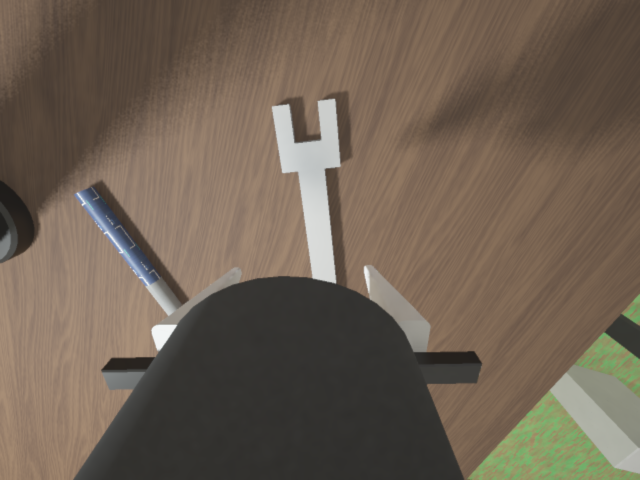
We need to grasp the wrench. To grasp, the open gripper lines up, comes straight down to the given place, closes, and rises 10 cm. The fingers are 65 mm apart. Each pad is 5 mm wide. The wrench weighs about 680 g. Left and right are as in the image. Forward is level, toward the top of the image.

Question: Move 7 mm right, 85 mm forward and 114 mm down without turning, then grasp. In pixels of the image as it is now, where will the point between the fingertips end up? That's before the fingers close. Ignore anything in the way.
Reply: [317, 100]

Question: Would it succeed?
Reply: No.

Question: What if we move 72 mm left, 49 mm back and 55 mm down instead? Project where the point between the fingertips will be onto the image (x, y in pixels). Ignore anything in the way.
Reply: [213, 290]

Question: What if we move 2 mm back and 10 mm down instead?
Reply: [303, 264]

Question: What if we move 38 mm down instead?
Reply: [305, 241]

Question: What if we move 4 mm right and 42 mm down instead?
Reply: [312, 238]
